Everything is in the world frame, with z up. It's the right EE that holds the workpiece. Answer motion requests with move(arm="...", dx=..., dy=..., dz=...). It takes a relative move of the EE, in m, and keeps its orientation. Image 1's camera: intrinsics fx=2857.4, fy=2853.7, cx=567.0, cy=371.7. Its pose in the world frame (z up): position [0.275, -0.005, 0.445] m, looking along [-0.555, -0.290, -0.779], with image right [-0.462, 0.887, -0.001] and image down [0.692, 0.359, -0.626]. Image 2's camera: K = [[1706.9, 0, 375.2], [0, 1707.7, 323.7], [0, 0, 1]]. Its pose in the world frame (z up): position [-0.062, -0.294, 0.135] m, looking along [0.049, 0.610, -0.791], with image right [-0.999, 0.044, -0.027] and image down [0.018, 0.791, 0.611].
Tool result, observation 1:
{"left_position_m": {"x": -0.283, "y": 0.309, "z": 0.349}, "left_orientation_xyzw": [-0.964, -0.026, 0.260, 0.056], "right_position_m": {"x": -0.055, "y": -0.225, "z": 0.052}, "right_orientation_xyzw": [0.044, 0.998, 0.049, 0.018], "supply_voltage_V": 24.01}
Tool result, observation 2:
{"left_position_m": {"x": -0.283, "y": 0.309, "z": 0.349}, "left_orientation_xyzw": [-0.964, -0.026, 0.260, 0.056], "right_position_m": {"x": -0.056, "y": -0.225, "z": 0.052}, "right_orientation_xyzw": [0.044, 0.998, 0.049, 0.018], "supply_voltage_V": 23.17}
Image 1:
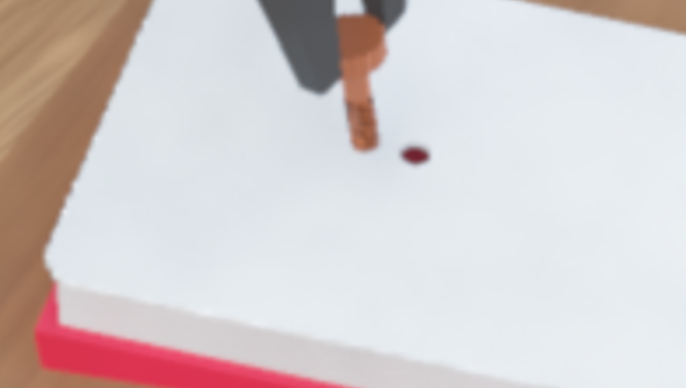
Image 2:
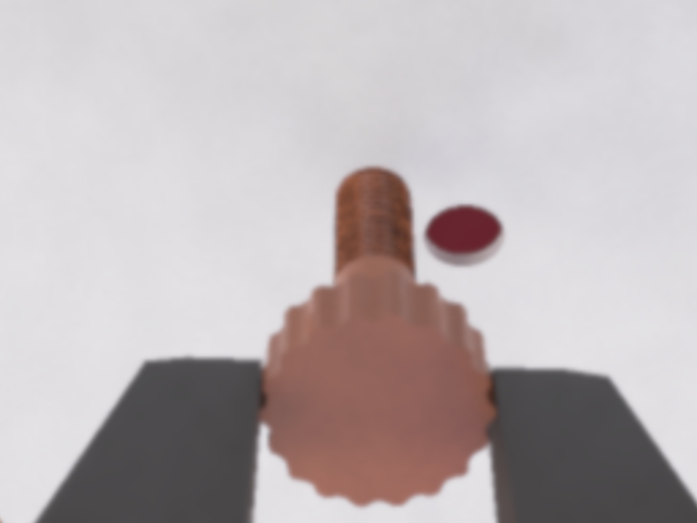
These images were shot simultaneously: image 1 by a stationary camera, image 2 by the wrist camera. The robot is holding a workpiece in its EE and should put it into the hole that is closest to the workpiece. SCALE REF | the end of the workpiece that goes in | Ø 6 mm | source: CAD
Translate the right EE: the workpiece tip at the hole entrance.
move(arm="right", dx=-0.007, dy=0.007, dz=-0.006)
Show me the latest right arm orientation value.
[0.044, 0.998, 0.049, 0.018]
